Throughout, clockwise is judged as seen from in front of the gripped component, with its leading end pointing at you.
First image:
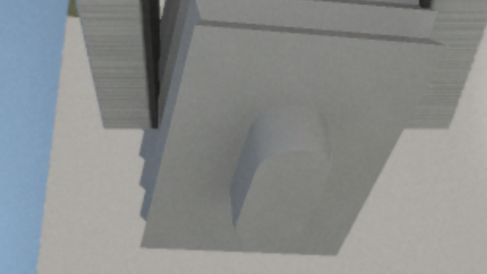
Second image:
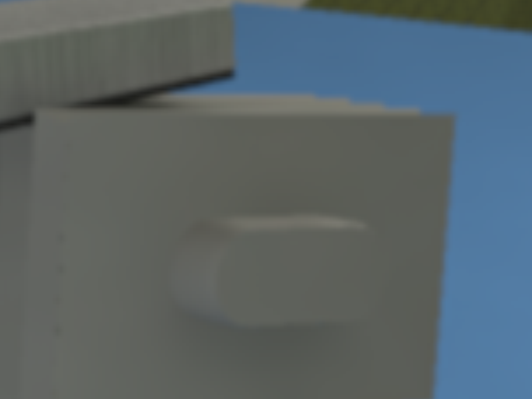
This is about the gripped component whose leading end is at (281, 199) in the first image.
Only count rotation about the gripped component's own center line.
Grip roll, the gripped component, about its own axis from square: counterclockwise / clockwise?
Clockwise
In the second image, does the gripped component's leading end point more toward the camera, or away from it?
Toward
